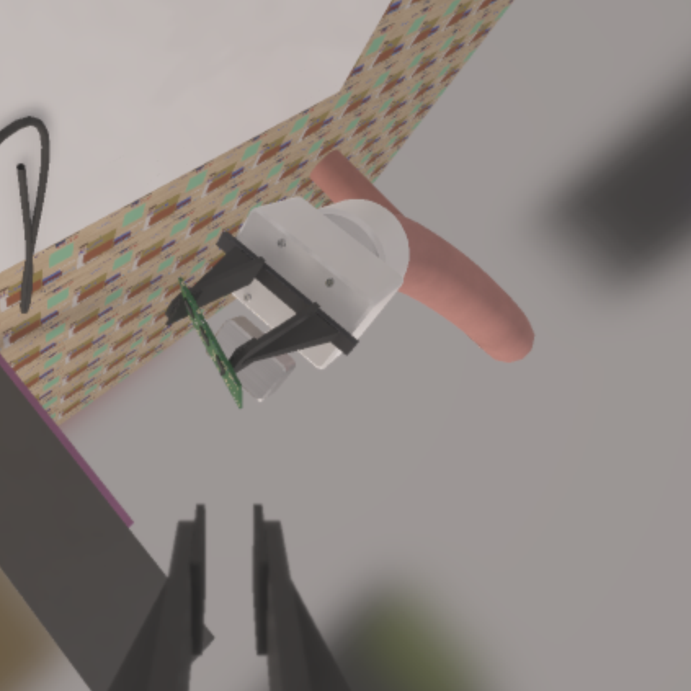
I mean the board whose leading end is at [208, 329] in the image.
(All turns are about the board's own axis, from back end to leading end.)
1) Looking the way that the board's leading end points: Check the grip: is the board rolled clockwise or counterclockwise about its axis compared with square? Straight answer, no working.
Counterclockwise
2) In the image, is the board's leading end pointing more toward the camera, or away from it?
Toward
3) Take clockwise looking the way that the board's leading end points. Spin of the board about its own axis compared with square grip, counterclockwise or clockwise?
Counterclockwise
